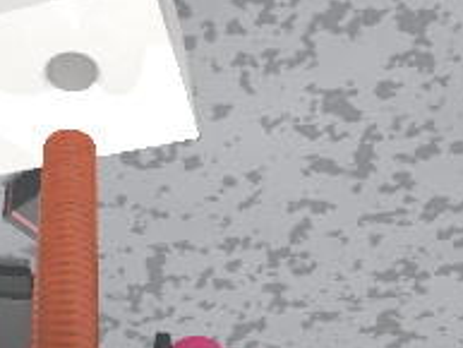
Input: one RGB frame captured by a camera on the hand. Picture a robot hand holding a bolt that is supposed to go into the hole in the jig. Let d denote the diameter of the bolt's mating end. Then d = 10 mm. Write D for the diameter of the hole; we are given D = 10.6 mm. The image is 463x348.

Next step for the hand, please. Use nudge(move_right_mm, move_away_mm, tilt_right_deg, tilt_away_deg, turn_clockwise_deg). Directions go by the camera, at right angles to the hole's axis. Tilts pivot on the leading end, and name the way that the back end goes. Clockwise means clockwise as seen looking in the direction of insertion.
nudge(0.0, 0.0, 0, 1, 0)
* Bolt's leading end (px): [69, 146]
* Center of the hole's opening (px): [71, 75]
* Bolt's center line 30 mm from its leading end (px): [65, 289]
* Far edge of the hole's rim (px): [71, 95]
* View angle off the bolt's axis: 44°
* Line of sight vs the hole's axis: 40°
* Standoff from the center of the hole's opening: 20.1 mm
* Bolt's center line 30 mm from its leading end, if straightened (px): [65, 290]
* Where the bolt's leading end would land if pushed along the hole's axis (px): [71, 75]
